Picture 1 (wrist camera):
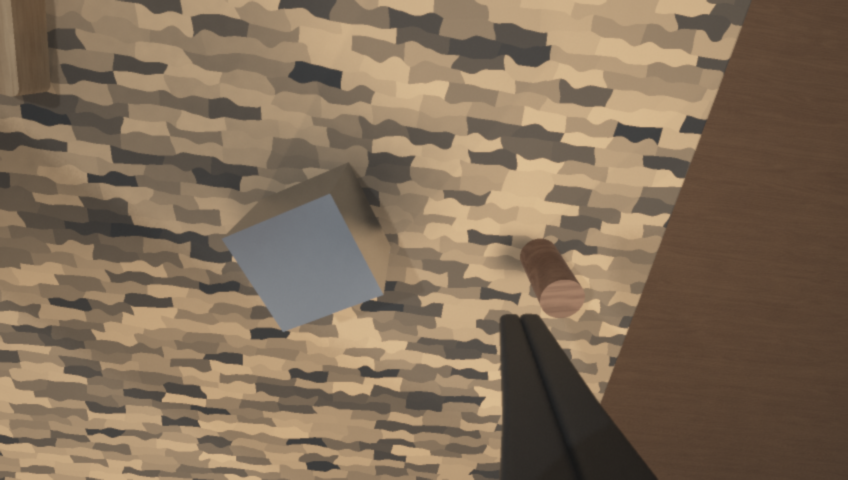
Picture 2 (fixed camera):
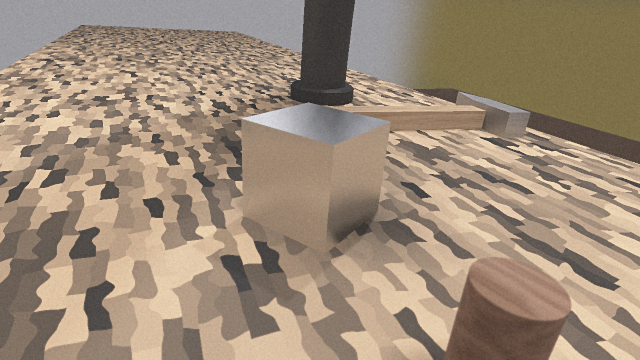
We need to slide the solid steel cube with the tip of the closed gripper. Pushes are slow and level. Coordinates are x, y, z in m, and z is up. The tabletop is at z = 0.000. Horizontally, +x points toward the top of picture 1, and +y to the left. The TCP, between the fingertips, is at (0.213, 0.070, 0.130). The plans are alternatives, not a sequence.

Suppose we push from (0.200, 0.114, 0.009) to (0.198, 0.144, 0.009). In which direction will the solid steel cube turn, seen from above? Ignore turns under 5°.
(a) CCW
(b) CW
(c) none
c

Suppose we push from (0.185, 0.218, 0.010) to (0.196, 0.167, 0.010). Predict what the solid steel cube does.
It slides along with almost no turn.

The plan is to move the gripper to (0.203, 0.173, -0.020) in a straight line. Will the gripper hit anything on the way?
Yes

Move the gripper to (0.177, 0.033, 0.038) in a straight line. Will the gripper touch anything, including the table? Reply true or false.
true

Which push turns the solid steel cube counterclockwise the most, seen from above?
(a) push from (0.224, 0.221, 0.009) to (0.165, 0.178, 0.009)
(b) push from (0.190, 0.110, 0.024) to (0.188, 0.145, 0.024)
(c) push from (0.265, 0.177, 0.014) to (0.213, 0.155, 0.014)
(a)

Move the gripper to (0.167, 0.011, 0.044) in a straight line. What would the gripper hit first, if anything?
The wooden cylinder

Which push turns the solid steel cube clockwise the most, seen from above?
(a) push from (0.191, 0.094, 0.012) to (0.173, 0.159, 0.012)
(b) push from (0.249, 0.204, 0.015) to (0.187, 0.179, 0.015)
(a)
